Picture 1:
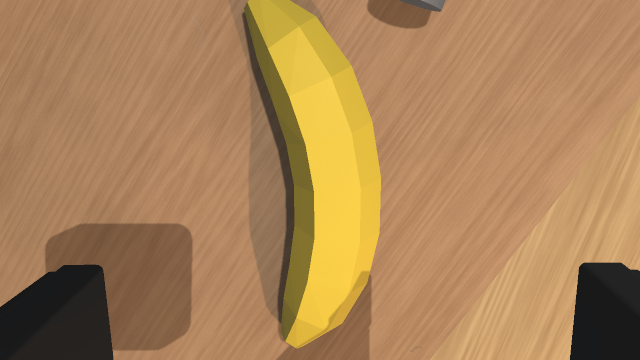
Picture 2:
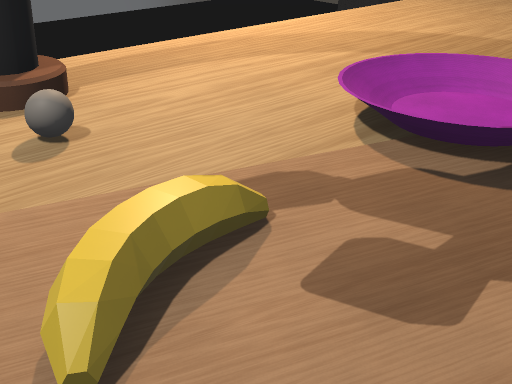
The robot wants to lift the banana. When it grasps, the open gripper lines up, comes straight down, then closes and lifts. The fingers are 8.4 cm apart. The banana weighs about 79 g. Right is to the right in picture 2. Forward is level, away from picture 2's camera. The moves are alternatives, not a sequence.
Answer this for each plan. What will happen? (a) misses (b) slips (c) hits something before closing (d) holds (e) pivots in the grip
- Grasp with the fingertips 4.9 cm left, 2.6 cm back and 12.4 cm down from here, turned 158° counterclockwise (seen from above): c
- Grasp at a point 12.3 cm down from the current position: d
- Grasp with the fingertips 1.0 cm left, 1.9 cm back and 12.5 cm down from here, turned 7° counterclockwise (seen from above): d
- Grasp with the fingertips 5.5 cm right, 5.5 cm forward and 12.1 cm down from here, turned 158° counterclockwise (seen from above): b
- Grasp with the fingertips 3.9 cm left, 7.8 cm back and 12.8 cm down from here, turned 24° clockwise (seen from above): c
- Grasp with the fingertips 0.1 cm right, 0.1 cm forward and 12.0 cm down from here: d
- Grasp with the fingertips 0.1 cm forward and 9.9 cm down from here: a
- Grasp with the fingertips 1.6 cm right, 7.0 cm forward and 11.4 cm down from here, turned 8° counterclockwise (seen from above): b
